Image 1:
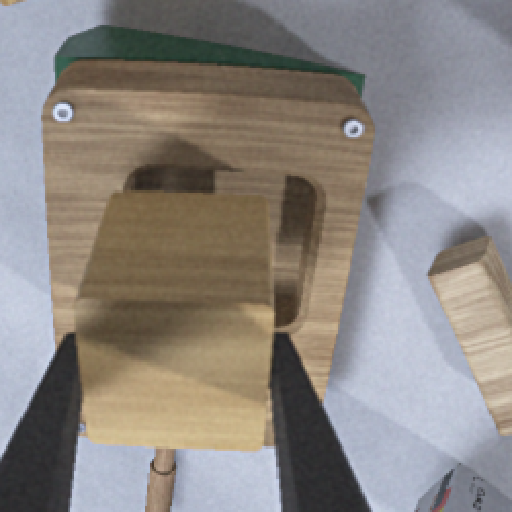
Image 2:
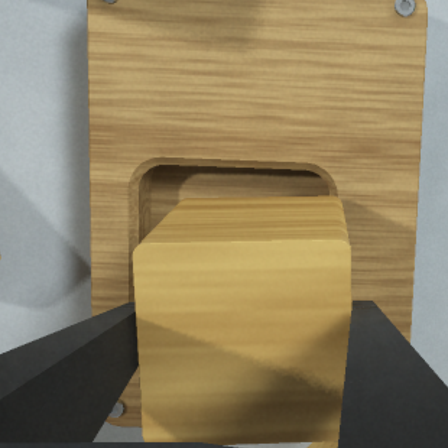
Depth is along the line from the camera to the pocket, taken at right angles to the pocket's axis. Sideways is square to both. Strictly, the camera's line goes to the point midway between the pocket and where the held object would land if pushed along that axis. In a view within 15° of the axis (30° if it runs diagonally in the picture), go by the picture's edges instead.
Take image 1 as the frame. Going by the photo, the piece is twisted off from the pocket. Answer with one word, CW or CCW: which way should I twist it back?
CW
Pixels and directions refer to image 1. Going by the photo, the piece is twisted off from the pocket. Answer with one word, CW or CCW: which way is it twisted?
CCW
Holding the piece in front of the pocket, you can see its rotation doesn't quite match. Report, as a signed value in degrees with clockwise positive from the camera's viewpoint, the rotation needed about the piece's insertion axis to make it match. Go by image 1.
+3 degrees
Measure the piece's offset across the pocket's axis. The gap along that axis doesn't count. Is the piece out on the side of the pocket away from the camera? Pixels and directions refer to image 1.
No
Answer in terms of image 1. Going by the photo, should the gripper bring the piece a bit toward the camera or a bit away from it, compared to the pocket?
A bit away from the camera, 1.9 mm.
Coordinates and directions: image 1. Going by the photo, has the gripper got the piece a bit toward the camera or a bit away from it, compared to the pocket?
A bit toward the camera, 1.9 mm.
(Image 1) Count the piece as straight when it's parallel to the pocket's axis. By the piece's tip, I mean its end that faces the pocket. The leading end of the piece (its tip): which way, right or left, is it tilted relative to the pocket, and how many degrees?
Right, 2°
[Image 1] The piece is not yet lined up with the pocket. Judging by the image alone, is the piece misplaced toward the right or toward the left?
Toward the left
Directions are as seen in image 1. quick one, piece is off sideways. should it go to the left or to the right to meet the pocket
to the right
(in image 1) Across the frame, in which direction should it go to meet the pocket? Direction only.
right
